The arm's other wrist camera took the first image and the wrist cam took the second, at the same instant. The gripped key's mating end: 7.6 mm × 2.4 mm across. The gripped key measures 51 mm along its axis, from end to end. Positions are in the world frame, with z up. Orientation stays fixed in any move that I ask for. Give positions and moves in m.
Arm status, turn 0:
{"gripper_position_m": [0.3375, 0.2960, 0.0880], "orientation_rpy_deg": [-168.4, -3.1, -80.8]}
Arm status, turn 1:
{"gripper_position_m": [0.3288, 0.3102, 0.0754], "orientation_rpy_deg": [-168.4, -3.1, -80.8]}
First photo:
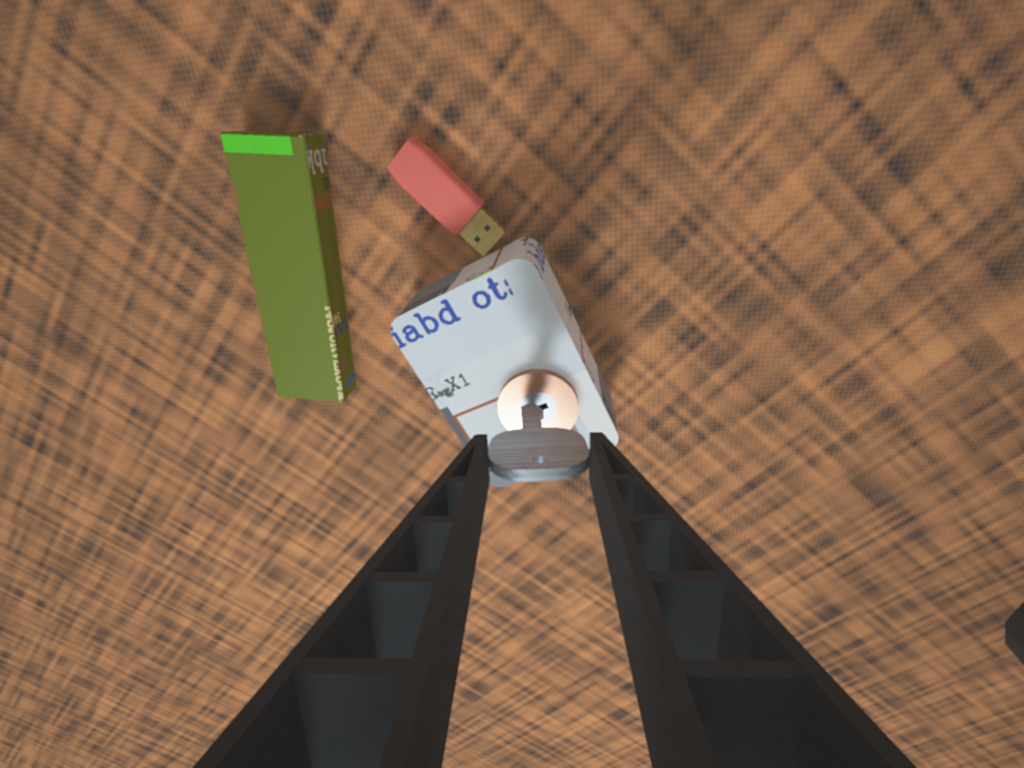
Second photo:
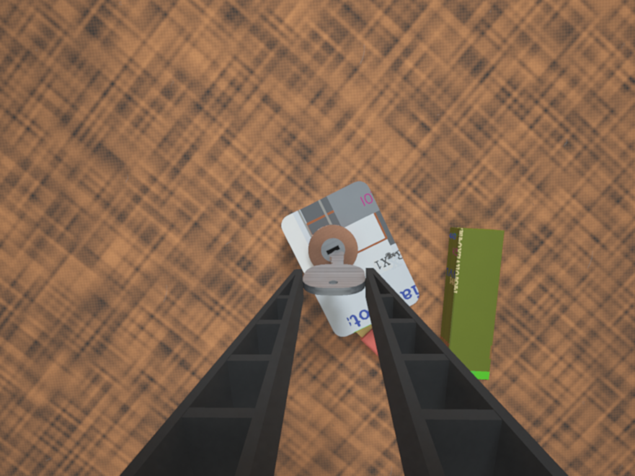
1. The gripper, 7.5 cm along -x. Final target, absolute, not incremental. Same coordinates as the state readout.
[0.2538, 0.3102, 0.0754]

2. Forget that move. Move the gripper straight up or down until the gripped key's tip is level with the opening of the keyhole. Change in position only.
[0.0000, 0.0000, -0.0005]
